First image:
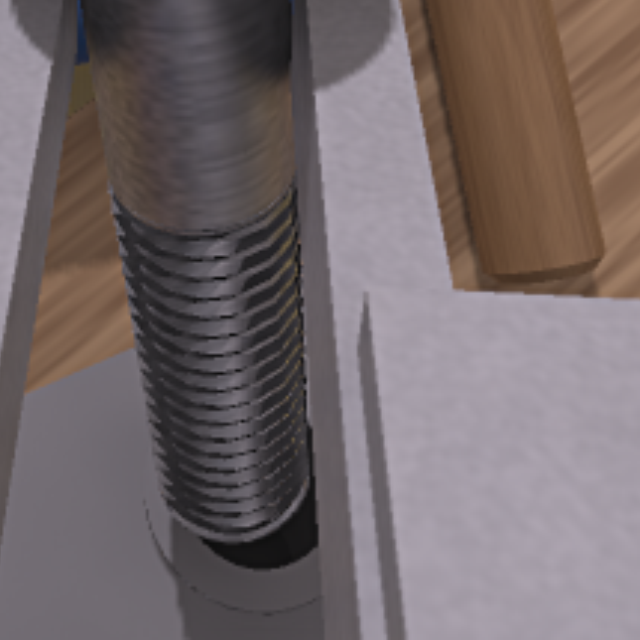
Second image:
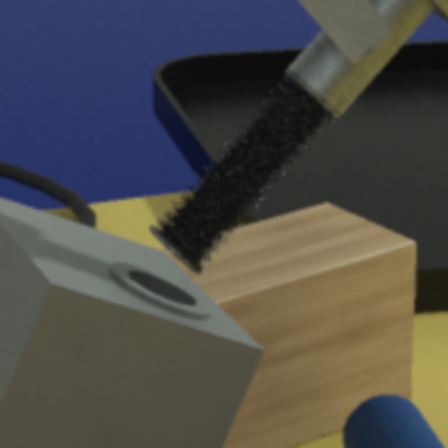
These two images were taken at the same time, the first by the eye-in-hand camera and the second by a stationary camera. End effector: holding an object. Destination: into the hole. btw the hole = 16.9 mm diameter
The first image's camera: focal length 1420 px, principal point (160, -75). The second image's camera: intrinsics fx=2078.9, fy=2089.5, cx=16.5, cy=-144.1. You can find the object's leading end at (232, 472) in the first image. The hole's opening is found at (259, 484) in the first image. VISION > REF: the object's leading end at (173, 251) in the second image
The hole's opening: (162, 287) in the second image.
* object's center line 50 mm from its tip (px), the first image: (199, 134)
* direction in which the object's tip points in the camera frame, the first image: [0.09, 0.78, 0.62]
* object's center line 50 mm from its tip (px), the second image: (321, 83)
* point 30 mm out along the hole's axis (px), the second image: (215, 164)
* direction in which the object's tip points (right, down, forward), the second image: [-0.67, 0.75, -0.03]
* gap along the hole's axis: 7.7 mm
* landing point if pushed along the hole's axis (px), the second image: (160, 283)
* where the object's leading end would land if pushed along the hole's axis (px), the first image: (229, 488)
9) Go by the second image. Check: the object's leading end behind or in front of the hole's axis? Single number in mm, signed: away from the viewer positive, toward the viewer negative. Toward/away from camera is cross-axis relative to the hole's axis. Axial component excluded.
3.2
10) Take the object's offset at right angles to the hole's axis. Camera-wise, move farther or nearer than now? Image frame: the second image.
Nearer
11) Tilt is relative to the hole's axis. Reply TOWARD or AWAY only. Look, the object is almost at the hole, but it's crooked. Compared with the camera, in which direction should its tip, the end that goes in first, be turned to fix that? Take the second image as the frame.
AWAY
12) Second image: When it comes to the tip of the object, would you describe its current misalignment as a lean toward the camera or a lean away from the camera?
Toward
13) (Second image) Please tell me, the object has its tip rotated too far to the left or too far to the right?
Too far to the left.
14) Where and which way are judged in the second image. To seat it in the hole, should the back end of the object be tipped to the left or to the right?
left
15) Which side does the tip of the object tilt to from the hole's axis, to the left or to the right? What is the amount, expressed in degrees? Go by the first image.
right, 5 deg
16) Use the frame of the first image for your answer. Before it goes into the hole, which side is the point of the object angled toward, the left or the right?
It's angled toward the right.
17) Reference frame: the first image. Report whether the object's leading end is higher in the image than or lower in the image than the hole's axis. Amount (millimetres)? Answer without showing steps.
lower, 0.4 mm
